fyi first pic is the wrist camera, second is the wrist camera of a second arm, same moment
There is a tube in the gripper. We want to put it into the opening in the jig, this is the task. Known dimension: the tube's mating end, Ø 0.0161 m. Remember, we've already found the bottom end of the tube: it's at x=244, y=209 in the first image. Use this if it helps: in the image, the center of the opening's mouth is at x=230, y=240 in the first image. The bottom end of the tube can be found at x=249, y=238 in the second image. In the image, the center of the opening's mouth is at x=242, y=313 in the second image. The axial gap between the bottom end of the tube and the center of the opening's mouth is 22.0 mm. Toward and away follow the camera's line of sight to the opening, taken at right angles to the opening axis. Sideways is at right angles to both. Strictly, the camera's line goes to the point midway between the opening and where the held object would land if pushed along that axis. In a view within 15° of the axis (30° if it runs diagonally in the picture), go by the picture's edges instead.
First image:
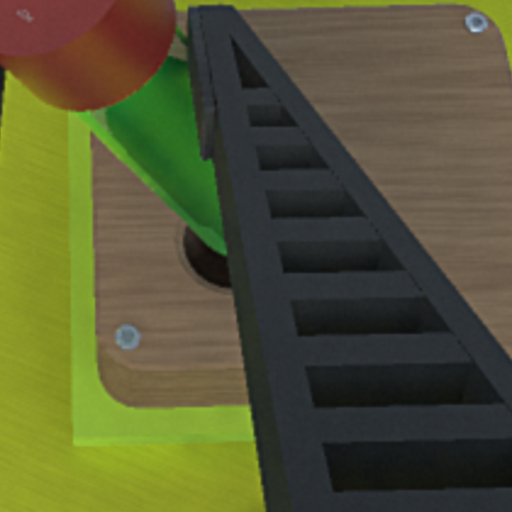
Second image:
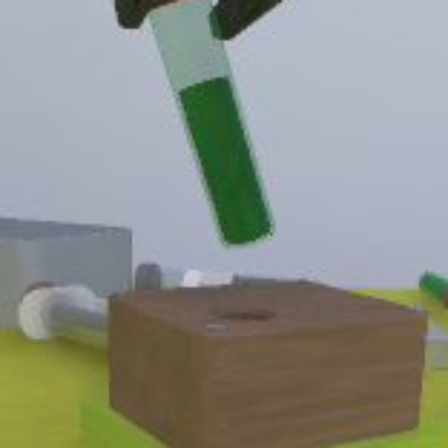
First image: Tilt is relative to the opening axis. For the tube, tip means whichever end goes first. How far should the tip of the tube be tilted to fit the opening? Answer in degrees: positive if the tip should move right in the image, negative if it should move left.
-20°

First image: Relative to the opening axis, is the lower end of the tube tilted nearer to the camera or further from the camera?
Further

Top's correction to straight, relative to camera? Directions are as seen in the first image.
8° away from the camera.

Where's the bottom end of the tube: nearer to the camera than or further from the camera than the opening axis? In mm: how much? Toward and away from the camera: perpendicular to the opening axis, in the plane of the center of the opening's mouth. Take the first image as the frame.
2.1 mm nearer

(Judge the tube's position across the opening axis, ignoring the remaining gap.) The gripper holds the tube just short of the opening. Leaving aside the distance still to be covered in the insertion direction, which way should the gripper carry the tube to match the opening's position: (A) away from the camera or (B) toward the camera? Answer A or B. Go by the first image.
A
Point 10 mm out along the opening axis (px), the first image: x=236, y=221
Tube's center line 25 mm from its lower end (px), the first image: x=197, y=154
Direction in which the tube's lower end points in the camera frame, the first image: [0.37, 0.43, 0.83]
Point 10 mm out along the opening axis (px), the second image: x=244, y=279
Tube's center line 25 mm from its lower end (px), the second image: x=223, y=151
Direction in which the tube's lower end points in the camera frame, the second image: [0.28, 0.86, 0.43]
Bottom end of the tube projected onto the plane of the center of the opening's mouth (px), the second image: x=246, y=314
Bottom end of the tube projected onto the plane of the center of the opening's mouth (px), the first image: x=230, y=252
